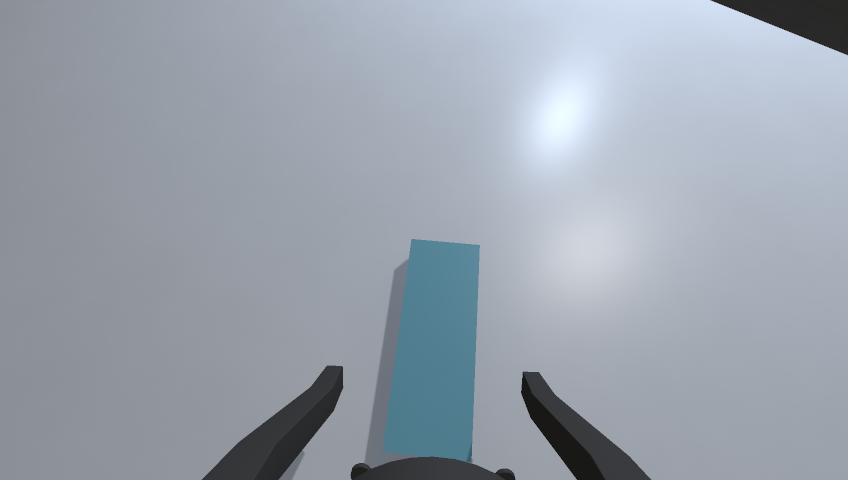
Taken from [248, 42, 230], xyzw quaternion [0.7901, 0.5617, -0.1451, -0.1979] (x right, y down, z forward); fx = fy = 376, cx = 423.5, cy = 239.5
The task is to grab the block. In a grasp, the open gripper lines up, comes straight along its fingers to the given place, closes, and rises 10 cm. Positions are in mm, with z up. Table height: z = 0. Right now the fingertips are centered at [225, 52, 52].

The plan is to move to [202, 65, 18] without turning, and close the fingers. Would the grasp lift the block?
Yes
